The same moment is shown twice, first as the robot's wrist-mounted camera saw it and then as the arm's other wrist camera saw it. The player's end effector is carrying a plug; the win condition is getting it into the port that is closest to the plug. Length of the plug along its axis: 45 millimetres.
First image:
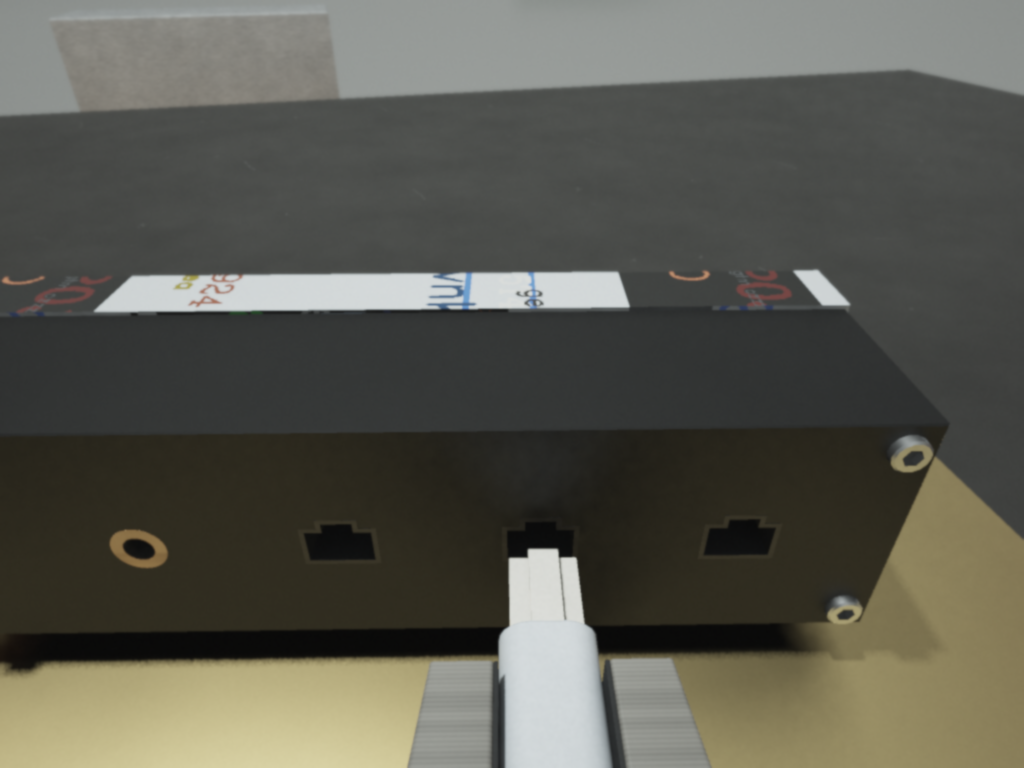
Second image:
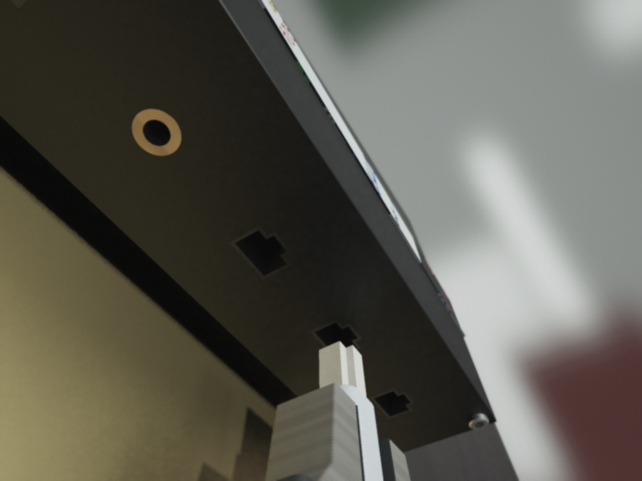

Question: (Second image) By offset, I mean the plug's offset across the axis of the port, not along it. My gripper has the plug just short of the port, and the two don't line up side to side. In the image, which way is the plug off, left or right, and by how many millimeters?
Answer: Right, 1 mm
